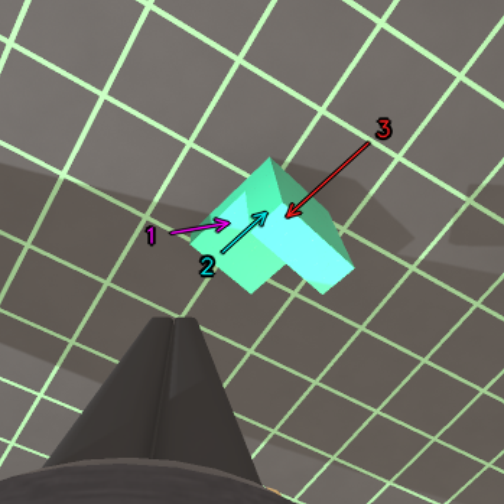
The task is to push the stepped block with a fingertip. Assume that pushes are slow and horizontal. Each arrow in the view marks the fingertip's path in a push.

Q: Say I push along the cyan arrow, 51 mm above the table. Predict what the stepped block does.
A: It slides, and turns clockwise by about 30° (seen from above).
